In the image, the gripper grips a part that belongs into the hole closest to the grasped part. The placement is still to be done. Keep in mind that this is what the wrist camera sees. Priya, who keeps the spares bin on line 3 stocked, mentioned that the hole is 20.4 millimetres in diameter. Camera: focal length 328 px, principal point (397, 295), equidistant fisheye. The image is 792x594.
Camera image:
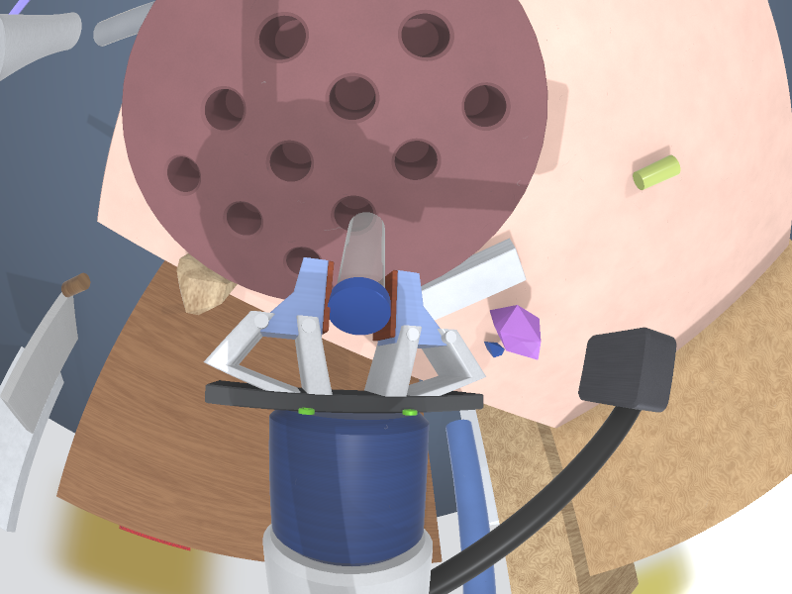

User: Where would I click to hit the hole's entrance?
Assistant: (353, 216)
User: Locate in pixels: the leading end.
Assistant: (366, 227)
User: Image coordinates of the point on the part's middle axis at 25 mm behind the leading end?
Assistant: (364, 254)
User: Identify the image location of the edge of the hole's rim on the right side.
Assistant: (373, 217)
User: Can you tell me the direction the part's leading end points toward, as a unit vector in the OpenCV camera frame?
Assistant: [-0.03, -0.62, 0.78]
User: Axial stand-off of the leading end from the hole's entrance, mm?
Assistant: 9.7 mm
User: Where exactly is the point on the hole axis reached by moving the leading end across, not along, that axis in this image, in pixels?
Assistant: (352, 225)
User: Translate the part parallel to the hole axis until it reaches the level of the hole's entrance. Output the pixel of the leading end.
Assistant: (366, 218)
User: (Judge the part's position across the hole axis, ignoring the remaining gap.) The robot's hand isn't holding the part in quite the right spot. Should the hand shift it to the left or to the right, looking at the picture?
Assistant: It should shift it to the left.
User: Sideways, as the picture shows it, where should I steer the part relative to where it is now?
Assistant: Further left
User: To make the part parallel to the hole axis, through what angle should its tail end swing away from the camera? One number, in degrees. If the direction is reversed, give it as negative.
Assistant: 4
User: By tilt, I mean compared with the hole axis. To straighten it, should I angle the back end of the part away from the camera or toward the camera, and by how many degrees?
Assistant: Away from the camera, 4 degrees
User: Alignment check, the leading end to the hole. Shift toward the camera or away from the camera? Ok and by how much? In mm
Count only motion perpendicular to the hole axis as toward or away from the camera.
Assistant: toward, 0.9 mm
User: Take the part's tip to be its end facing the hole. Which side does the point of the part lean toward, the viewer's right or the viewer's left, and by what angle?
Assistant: The viewer's right, 3°
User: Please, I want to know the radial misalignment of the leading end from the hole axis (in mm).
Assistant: 6.8 mm
